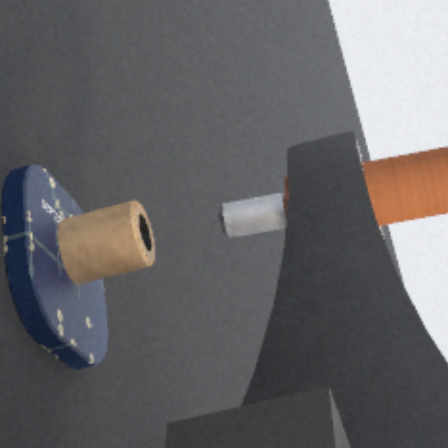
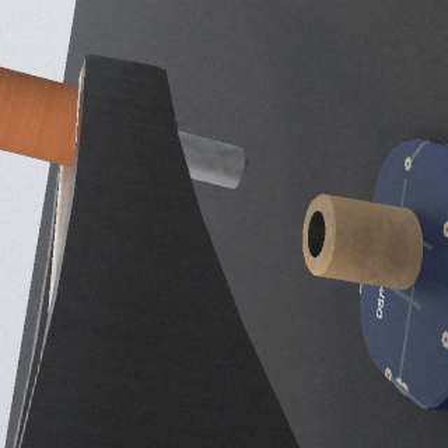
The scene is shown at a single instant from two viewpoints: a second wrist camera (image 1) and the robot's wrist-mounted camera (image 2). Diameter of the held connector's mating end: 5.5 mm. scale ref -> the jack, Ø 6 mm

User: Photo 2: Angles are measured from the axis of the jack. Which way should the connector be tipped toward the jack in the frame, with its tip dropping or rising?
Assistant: rising
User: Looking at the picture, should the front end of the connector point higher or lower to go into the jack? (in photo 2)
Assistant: higher
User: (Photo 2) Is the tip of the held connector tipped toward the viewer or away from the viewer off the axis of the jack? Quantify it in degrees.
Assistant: 3 degrees away
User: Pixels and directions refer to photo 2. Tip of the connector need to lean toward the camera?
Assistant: Yes
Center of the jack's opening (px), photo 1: (144, 232)
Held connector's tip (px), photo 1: (221, 221)
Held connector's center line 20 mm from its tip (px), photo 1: (347, 198)
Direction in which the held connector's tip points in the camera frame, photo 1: [-0.98, 0.19, 0.10]
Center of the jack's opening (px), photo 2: (316, 233)
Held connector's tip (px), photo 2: (242, 169)
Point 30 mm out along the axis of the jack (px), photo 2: (92, 196)
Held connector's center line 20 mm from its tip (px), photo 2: (98, 132)
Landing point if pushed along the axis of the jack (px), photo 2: (319, 182)
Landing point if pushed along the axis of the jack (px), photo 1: (156, 238)
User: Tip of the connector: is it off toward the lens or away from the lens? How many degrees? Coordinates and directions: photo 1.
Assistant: Toward the lens, 3°
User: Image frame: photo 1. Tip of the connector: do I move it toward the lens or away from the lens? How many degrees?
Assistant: Away from the lens, 3°
